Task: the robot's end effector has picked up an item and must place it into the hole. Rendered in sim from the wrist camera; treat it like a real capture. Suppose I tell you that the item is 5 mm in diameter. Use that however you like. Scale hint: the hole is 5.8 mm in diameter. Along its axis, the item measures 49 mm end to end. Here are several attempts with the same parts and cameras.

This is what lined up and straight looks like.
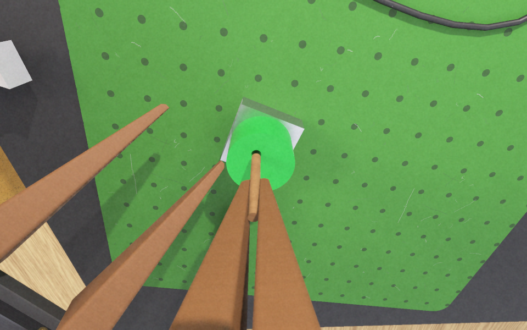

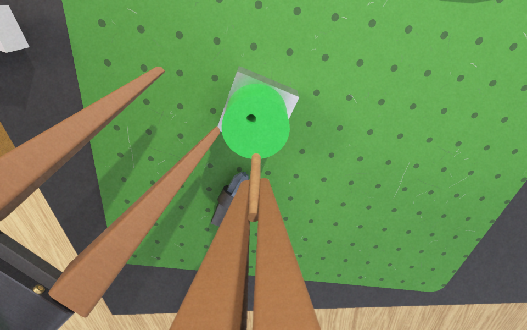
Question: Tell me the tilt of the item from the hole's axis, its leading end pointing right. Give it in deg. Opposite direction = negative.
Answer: 0

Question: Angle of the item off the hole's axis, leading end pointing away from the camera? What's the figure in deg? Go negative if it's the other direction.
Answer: 0

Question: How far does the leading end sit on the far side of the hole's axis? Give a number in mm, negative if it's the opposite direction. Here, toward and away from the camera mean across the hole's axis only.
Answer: 16.2

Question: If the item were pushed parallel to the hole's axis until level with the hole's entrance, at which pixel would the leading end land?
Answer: [256, 144]

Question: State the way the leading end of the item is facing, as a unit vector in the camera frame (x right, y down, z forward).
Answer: [0.00, -0.53, 0.85]

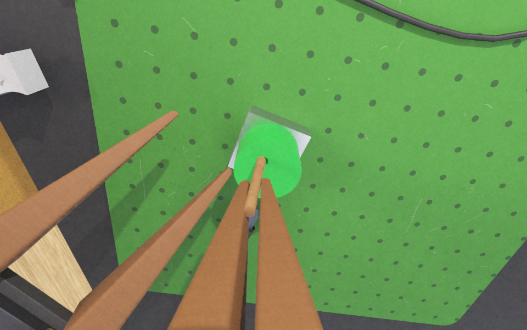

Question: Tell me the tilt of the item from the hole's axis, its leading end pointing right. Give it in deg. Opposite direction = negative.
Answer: 4

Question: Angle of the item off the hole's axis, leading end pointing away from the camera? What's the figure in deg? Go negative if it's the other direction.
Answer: 3

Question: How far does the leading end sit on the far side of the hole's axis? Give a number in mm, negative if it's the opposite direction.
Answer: -2.3

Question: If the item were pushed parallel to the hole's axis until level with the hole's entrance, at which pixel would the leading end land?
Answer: [261, 157]

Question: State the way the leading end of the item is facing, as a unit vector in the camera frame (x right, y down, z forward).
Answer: [0.10, -0.44, 0.89]

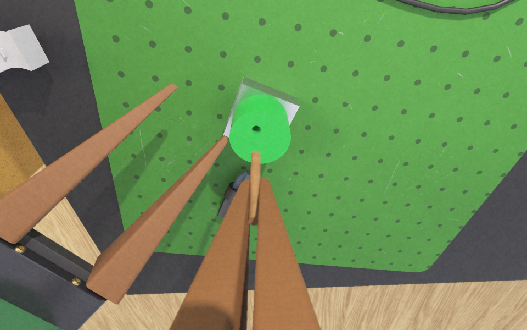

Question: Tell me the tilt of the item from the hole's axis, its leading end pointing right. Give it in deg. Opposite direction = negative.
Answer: 0

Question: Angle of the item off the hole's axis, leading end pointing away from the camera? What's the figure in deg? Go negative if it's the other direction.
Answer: 0

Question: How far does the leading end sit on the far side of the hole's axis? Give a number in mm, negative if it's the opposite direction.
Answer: -0.2

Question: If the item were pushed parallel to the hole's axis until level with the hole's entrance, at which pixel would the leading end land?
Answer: [256, 129]

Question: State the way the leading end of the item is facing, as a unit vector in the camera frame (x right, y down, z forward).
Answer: [-0.01, -0.59, 0.81]

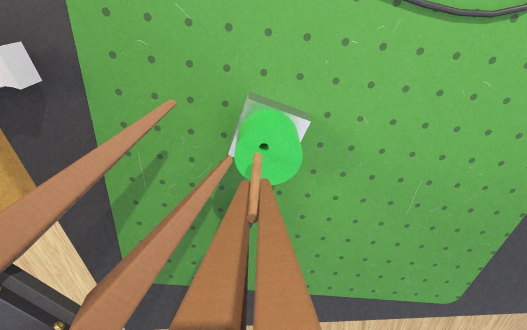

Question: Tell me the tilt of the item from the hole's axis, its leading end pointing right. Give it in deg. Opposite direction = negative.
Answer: 1

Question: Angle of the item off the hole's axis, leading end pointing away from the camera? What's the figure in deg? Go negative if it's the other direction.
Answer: -1

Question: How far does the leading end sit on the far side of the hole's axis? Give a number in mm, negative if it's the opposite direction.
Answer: 2.3

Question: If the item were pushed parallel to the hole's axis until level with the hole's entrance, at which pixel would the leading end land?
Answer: [257, 151]

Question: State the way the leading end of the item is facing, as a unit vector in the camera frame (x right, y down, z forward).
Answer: [0.02, -0.54, 0.84]

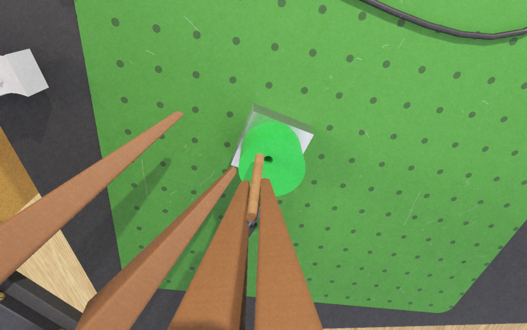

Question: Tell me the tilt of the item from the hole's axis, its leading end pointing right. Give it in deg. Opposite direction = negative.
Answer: 3

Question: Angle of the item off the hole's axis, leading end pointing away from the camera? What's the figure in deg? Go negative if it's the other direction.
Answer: 0

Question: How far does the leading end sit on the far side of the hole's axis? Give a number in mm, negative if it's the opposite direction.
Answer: -5.1

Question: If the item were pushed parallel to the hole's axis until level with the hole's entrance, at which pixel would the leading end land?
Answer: [259, 152]

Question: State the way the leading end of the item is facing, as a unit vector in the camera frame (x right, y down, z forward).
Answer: [0.06, -0.53, 0.85]

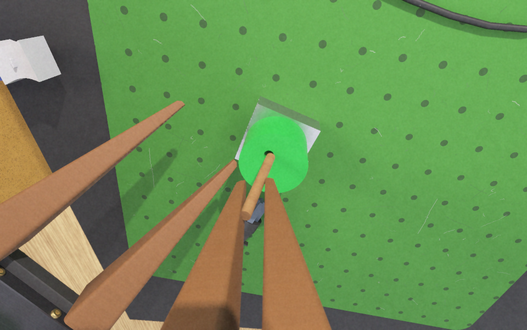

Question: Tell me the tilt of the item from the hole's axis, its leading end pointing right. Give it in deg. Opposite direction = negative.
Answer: 8

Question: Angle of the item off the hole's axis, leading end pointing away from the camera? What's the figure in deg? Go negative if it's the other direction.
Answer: -1

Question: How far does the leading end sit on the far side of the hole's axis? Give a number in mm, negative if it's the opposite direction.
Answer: 0.1

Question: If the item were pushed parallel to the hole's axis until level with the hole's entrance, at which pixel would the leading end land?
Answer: [270, 155]

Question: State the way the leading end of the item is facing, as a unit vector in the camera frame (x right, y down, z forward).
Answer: [0.24, -0.52, 0.82]

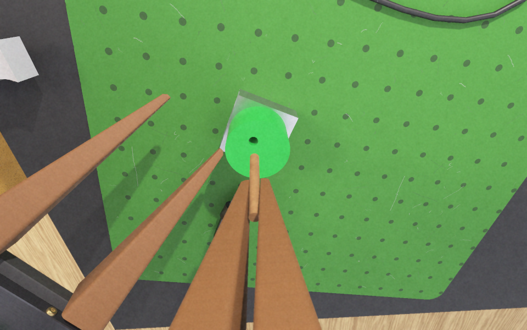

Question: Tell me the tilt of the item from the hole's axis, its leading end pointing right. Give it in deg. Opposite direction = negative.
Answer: -1

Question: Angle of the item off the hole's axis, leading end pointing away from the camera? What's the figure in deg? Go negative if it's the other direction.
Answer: -1

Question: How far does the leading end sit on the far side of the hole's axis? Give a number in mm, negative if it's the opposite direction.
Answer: 2.5

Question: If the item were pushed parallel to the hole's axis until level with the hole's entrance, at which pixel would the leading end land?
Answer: [254, 144]

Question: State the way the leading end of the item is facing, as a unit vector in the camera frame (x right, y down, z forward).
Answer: [-0.03, -0.53, 0.85]
